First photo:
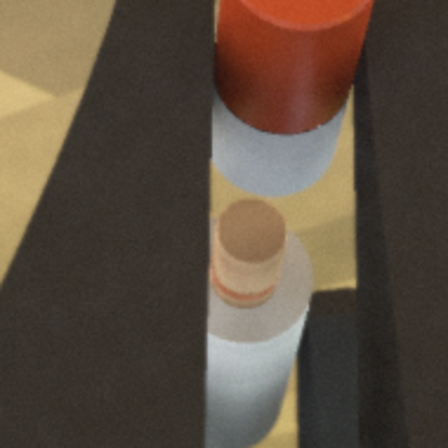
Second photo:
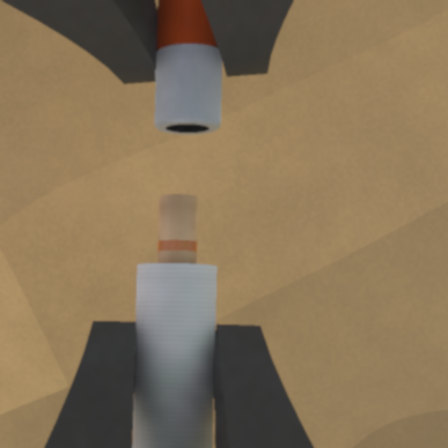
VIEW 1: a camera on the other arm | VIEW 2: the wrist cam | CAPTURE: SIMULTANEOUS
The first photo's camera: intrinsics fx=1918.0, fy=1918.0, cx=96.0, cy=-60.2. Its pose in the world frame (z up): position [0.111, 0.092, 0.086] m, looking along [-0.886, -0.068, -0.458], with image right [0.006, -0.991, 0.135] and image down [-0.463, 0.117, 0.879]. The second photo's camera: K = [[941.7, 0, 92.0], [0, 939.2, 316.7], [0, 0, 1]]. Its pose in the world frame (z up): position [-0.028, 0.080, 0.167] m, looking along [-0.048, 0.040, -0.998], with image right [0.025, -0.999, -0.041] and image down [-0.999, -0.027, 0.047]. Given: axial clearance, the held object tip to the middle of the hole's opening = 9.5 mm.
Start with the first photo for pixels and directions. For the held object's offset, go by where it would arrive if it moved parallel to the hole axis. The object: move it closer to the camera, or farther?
Farther
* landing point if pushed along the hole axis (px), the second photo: [180, 124]
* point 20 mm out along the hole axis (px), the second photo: [183, 278]
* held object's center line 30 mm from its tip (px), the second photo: [173, 427]
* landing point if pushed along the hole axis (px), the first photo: [261, 176]
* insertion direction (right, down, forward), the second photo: [0.03, -1.00, 0.00]
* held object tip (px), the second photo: [178, 196]
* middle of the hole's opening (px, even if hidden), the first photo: [270, 138]
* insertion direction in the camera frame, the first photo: [0.00, -0.51, -0.86]
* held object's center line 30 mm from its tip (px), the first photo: [228, 366]
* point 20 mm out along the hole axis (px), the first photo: [249, 248]
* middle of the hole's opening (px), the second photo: [187, 128]
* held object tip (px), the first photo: [251, 230]
